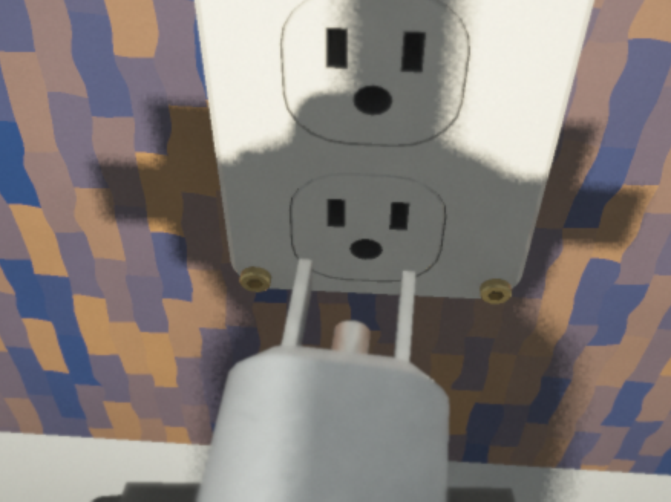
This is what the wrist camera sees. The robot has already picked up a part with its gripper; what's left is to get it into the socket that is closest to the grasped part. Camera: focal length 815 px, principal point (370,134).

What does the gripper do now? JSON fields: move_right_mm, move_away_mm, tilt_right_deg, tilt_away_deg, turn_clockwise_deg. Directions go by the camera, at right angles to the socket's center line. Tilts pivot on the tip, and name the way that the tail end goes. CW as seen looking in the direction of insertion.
{"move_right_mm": 0.9, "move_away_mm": -0.3, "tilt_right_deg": 4, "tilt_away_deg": 0, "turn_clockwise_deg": -1}
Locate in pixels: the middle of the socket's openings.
(373,74)
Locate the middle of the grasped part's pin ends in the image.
(354,302)
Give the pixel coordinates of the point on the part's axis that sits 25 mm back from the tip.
(328,496)
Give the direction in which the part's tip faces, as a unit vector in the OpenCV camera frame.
[0.10, -0.68, 0.73]
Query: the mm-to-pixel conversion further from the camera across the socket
4.6
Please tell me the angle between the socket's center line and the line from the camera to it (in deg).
39 degrees
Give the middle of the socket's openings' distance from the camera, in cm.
13.9 cm
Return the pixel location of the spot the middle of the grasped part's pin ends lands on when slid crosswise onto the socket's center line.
(361,301)
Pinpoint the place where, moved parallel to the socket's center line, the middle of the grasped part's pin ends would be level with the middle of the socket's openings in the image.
(368,75)
